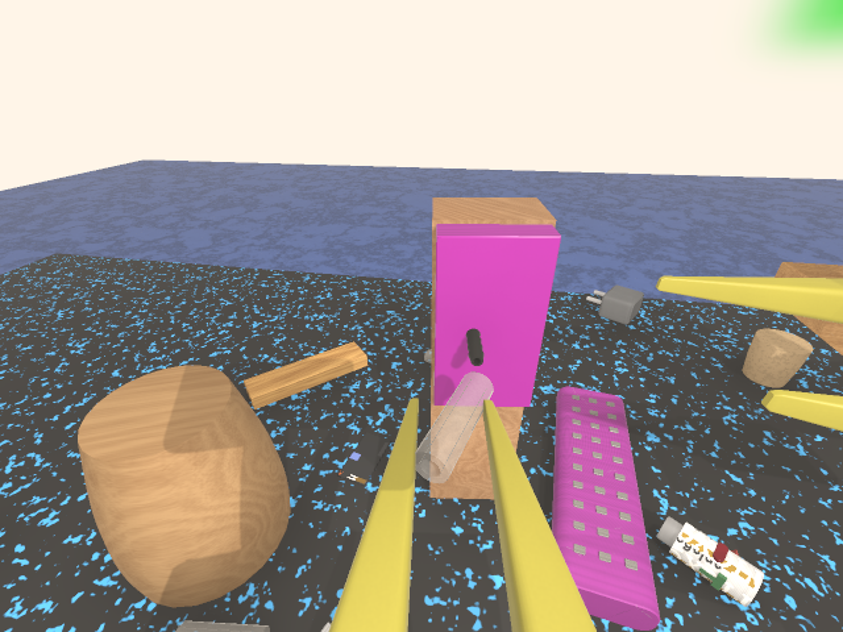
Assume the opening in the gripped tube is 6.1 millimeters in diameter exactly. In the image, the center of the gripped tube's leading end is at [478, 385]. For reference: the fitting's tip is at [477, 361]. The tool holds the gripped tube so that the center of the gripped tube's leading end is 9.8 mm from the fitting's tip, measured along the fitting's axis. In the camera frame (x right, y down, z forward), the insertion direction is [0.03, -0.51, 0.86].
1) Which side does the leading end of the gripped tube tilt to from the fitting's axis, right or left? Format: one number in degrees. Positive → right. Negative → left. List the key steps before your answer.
Leading end at [478, 385]
30 mm back along its center line: [441, 448]
If it were straight, that would be at [488, 459]
The difference has a component of 46.0 px left
At about 3.67 px/mm, that's 46.0 / 3.67 = 12.5 mm
Its rear end leans asin(12.5 / 30) = 25° that way, so its leading end points right
So: 25
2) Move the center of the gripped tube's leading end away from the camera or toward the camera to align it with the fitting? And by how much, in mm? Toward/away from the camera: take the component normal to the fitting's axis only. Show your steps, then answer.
Leading end at [478, 385], fitting at [477, 361]
Gap along the axis ≈ 9.8 mm
Pushed straight on, it lands at [475, 366]
Its miss has a component of 5.3 px away from the camera
Scale that way ≈ 2.23 px/mm
Offset = 5.3 / 2.23 = 2.4 mm
So: toward, 2.4 mm
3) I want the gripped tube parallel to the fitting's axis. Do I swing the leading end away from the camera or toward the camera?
toward
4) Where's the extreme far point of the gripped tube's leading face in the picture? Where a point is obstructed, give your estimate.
[479, 397]
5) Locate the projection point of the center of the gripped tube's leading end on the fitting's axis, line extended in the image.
[479, 379]
